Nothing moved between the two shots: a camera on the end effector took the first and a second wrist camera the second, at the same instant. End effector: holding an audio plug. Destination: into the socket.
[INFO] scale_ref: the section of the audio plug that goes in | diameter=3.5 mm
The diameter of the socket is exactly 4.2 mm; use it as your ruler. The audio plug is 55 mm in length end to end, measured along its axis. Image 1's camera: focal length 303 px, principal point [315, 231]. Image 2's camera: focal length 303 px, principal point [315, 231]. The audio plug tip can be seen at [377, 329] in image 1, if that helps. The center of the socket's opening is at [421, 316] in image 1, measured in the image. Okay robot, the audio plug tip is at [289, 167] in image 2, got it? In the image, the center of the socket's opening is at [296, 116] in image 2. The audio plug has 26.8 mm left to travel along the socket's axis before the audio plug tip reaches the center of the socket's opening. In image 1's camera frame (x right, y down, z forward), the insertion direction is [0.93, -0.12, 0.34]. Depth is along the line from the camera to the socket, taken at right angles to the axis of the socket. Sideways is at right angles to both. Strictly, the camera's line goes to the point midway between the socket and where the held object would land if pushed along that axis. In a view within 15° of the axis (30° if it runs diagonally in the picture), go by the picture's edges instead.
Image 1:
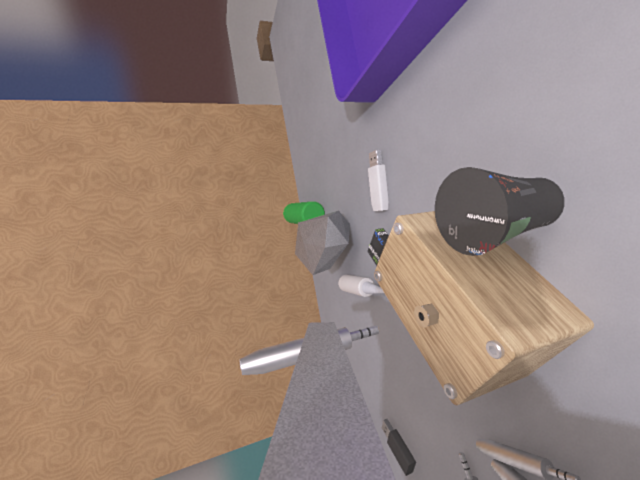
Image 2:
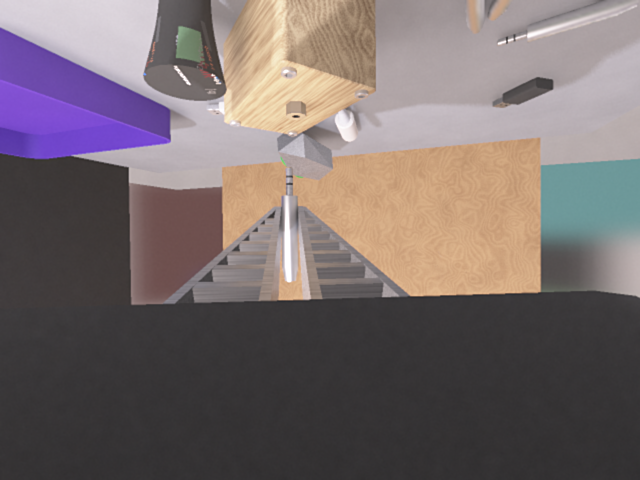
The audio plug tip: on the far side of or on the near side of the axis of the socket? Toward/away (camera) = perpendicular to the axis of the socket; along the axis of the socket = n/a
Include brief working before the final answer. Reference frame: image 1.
Image 1: leading end at [377, 329], socket at [421, 316]
Image 2: leading end at [289, 167], socket at [296, 116]
Let g be the gap along the axis, d the offset away from image 1's camera, and s the offset downward in image 1
s ≈ 0.4 mm
In image 1 it looks 18.1 mm out along the axis: 0.82 g + 0.58 d = 18.1
In image 2 it looks -3.6 mm across the axis (right is positive): 0.59 d + 0.81 s = -3.6
Solving: g = 26.8 mm, d = -6.7 mm
Answer: near side
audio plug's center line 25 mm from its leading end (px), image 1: [321, 344]
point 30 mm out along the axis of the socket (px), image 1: [364, 332]
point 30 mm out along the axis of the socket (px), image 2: [296, 176]
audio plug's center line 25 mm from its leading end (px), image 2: [289, 218]
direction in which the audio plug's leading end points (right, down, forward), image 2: [-0.01, -1.00, -0.01]
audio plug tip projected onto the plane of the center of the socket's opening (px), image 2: [288, 112]
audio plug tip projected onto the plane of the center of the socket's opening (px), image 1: [430, 315]
